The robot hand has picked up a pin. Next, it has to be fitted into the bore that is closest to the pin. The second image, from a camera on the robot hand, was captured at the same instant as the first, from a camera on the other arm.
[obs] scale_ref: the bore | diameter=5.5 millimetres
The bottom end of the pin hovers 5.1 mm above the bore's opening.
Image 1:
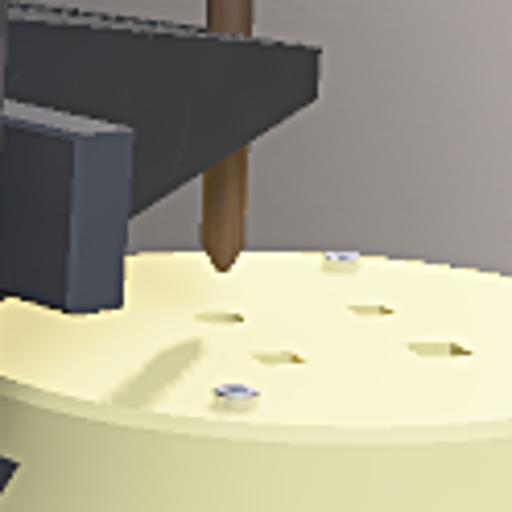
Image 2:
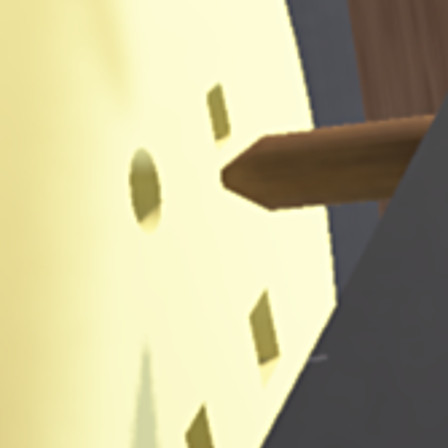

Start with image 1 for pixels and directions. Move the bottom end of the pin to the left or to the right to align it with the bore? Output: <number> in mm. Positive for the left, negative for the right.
0

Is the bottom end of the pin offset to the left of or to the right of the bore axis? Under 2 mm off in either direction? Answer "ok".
ok

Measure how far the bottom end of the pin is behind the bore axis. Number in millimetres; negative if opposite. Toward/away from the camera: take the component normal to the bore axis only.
0

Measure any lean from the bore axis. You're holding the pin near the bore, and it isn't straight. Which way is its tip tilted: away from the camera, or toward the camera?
away

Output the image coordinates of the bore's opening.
(219, 317)

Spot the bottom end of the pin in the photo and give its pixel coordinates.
(222, 271)

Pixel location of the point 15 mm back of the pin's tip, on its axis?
(226, 132)

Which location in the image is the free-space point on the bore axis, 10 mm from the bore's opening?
(223, 226)

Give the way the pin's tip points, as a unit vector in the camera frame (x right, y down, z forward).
[0.00, 0.95, 0.32]

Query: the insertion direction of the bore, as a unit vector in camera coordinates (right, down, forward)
[-0.02, 0.96, 0.29]

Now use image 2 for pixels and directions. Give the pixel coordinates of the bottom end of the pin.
(223, 178)

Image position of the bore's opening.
(145, 190)

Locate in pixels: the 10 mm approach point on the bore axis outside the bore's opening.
(297, 168)

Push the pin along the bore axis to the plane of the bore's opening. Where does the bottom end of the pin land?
(146, 189)

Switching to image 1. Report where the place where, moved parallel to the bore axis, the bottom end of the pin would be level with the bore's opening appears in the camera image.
(220, 317)
